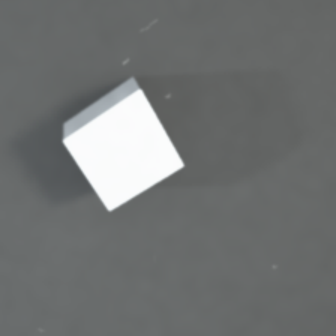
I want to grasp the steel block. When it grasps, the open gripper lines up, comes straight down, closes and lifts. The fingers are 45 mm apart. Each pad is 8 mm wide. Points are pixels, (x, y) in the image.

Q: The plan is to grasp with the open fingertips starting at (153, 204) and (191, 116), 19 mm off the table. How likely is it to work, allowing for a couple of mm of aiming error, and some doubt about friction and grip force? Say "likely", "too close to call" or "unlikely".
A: unlikely
